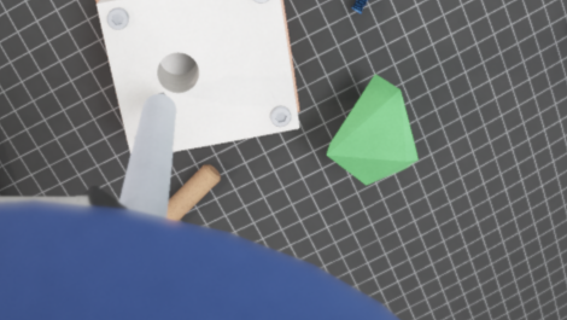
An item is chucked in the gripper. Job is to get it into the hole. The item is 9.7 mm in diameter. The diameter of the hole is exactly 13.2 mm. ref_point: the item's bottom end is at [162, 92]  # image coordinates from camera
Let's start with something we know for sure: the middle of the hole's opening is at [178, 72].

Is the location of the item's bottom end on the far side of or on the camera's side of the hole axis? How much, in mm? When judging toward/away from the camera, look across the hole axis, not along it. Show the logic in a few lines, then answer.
Leading end at [162, 92], hole at [178, 72]
Gap along the axis ≈ 2.2 mm
Pushed straight in, it lands at [162, 90]
Its miss has a component of 18.5 px away from the camera
Scale that way ≈ 3.09 px/mm
Offset = 18.5 / 3.09 = 6.0 mm
Answer: Far side, 6.0 mm

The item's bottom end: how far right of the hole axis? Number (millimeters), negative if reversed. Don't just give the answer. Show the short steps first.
Leading end at [162, 92], hole at [178, 72]
Gap along the axis ≈ 2.2 mm
Pushed straight in, it lands at [162, 90]
Its miss has a component of 14.6 px left
Scale that way ≈ 3.22 px/mm
Offset = 14.6 / 3.22 = 4.5 mm
Answer: -4.5

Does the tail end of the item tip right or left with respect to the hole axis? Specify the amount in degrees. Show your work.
Leading end at [162, 92]
50 mm back along its center line: [151, 156]
If it were straight, that would be at [157, 156]
The difference has a component of 5.8 px left
At about 4.24 px/mm, that's 5.8 / 4.24 = 1.4 mm
Its tail end leans asin(1.4 / 50) = 2° that way, so its leading end points right
Answer: Left, 2°

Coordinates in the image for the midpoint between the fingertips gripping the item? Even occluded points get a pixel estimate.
[134, 247]

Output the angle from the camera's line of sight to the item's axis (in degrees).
18°

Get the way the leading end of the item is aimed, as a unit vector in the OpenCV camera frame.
[-0.02, -0.26, 0.97]

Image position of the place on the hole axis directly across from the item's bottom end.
[178, 74]
